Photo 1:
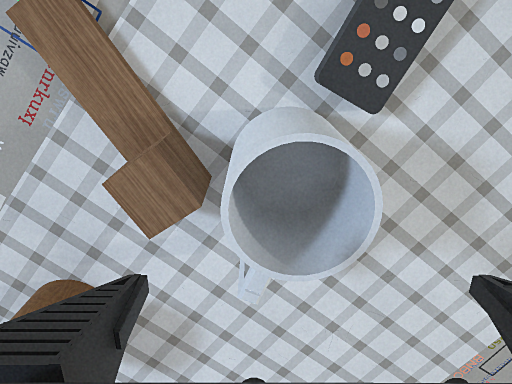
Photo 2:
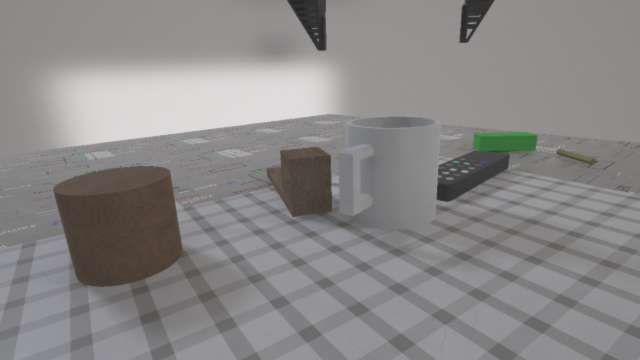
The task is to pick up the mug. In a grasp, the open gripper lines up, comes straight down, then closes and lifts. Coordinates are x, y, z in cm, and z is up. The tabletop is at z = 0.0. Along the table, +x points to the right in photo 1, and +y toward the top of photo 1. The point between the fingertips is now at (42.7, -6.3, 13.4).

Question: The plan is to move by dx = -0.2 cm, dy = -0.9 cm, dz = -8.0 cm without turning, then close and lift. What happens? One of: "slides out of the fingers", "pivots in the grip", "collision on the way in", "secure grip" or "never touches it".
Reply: secure grip

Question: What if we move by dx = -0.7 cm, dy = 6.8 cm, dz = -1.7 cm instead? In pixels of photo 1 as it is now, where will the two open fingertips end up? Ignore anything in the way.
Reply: (113, 50) and (461, 50)

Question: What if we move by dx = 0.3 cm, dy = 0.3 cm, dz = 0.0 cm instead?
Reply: (158, 274) and (482, 275)
